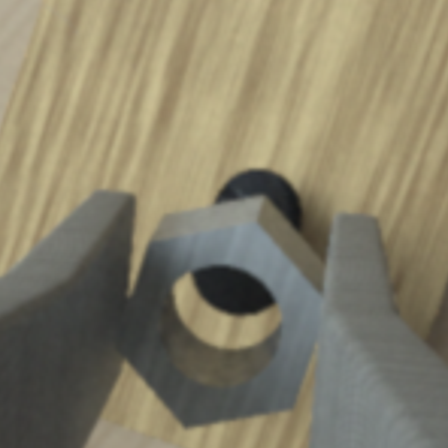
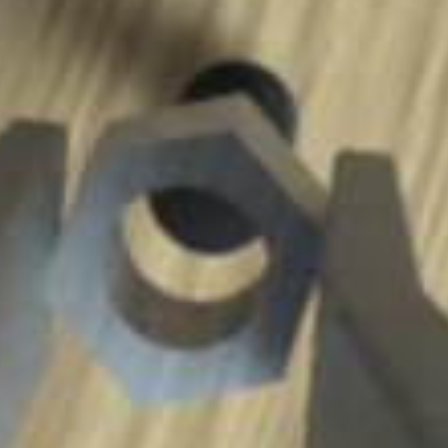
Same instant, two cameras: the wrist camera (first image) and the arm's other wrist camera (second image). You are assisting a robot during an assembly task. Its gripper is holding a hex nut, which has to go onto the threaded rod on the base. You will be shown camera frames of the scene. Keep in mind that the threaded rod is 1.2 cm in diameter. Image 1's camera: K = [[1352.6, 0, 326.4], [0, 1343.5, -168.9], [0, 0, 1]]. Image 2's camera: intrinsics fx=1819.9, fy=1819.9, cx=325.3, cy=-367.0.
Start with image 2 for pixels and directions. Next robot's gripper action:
It's lined up and straight, so push it straight on.
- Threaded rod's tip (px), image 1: [239, 267]
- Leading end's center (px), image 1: [231, 291]
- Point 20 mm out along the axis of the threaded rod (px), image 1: [217, 332]
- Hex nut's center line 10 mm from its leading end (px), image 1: [220, 325]
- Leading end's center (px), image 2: [200, 223]
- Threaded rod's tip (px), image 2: [212, 189]
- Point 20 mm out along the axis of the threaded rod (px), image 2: [183, 272]
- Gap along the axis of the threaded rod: 8.3 mm
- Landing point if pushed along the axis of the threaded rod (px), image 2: [211, 191]
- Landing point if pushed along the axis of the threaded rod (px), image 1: [239, 266]
